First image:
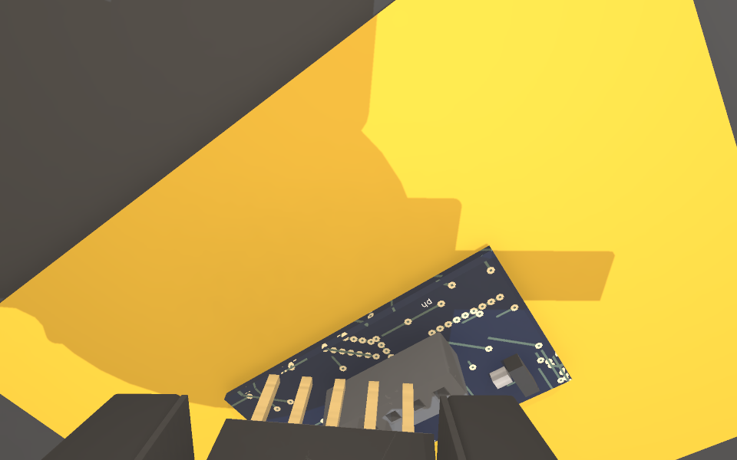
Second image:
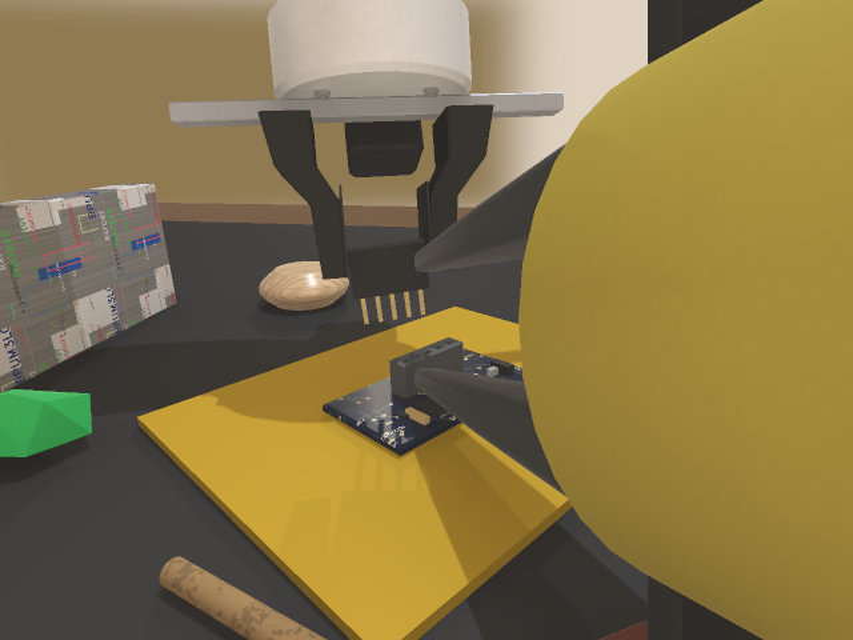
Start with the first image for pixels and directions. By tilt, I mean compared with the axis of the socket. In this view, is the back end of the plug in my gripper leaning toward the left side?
Yes

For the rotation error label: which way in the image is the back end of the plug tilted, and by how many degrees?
Left, 5°

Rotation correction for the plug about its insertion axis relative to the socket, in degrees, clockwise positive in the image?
-35

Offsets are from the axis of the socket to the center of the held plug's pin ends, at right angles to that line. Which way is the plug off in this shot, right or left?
It's off to the left.

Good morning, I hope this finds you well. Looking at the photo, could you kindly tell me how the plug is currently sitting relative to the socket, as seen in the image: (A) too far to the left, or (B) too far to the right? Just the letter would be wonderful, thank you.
A

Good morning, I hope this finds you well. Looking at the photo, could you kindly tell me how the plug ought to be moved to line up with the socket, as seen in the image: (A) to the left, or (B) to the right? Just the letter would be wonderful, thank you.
B

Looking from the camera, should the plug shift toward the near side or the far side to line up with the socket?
Far side
